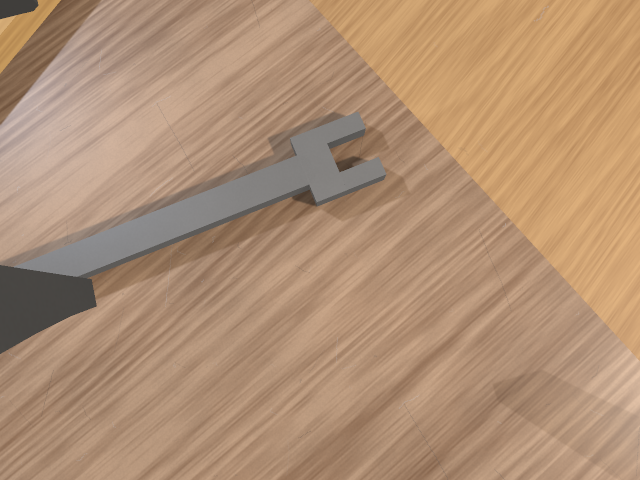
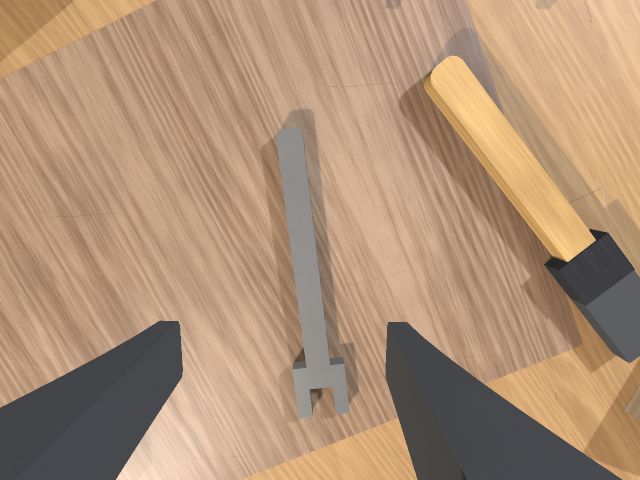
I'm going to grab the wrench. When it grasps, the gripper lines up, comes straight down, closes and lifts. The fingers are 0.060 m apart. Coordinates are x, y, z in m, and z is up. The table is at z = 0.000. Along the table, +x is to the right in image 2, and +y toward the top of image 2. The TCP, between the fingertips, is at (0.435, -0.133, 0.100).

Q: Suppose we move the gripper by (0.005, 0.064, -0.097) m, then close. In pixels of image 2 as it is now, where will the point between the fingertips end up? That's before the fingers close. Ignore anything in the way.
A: (308, 146)

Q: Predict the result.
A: It's held firmly, and lifts cleanly.

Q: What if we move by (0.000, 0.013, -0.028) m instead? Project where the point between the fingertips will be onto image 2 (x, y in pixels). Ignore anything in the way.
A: (291, 279)

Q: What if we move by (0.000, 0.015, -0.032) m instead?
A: (291, 270)

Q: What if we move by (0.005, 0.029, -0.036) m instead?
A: (305, 230)

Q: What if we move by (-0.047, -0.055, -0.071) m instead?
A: (207, 382)

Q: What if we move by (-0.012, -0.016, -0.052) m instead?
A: (269, 325)

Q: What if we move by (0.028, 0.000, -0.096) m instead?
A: (350, 266)
